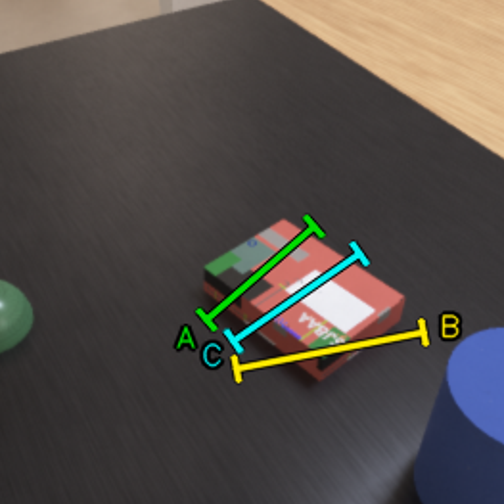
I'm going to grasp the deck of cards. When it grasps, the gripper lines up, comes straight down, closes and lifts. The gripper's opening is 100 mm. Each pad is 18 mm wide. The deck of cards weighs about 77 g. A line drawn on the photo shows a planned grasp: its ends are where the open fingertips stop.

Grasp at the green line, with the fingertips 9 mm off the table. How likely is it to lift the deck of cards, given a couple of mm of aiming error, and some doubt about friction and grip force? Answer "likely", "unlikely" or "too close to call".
likely
